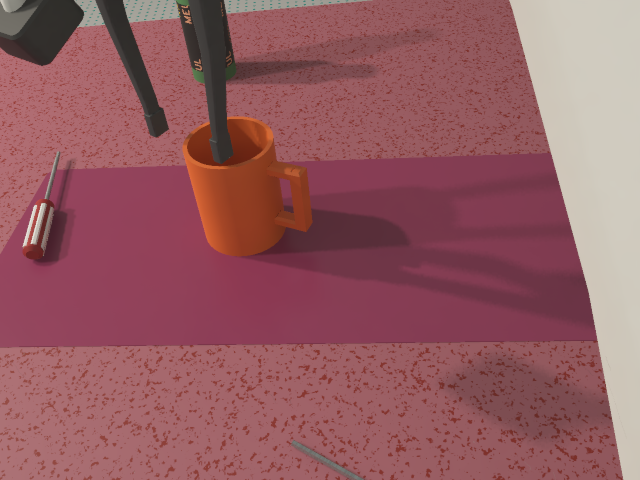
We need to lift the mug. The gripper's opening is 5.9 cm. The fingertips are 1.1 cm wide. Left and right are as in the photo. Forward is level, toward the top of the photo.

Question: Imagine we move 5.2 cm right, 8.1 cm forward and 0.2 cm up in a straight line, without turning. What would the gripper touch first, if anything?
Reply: Nothing
